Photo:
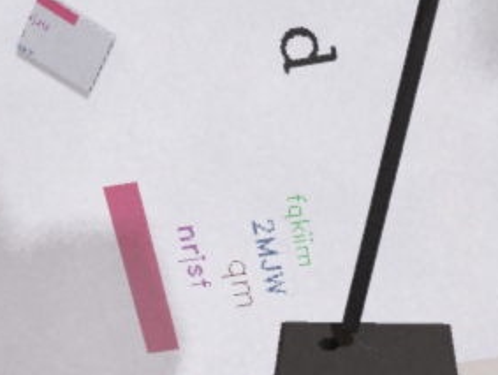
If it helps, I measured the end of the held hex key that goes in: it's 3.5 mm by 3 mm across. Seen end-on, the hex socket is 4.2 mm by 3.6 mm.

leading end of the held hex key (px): x=349, y=330
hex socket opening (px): x=329, y=343
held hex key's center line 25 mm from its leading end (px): x=384, y=186
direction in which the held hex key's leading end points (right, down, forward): [-0.23, 0.94, 0.24]
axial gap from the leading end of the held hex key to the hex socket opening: 2.9 mm
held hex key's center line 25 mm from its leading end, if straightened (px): x=350, y=199
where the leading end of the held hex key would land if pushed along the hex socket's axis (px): x=348, y=344

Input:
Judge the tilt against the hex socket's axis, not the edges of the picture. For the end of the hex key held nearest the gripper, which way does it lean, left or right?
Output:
right

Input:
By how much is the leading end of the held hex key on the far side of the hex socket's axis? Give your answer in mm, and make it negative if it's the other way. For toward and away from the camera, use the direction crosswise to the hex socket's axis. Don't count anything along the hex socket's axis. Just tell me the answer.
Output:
-0.3

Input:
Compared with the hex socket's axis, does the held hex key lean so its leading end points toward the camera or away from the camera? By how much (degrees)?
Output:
25.2° toward

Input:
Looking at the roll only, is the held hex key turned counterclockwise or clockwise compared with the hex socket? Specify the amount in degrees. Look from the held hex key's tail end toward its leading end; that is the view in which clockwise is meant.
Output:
Can't tell exactly from this view: probably between 8.0° clockwise and 26.0° counterclockwise. A closer look or another angle would help.
